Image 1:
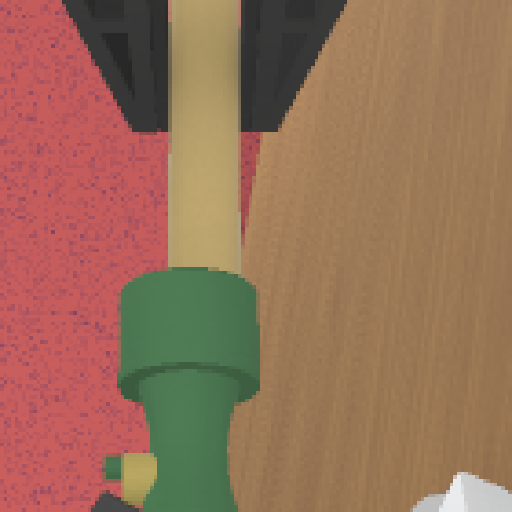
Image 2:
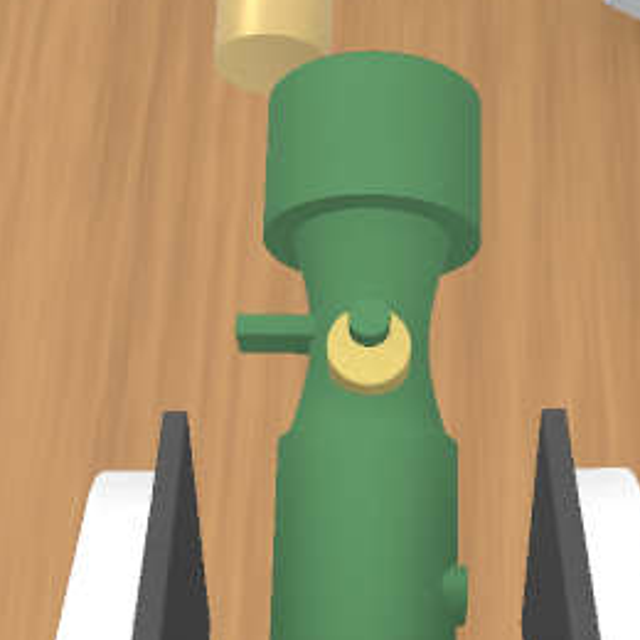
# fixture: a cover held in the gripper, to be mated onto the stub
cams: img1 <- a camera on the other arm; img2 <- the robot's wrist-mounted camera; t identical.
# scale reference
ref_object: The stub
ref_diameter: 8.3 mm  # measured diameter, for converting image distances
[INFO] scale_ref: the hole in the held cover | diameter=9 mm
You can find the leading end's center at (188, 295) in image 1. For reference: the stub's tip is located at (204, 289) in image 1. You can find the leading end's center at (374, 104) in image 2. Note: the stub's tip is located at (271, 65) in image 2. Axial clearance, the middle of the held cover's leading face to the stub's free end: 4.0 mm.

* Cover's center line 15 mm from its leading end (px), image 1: (189, 429)
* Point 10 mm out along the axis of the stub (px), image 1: (204, 372)
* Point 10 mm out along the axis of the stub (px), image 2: (263, 190)
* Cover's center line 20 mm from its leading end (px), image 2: (369, 373)
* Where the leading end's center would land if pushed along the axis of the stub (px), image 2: (376, 53)
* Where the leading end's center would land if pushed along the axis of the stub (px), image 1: (188, 260)
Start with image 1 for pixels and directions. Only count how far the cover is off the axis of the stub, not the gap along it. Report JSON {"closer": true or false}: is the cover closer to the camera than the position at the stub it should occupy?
{"closer": true}
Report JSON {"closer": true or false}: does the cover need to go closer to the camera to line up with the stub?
{"closer": false}
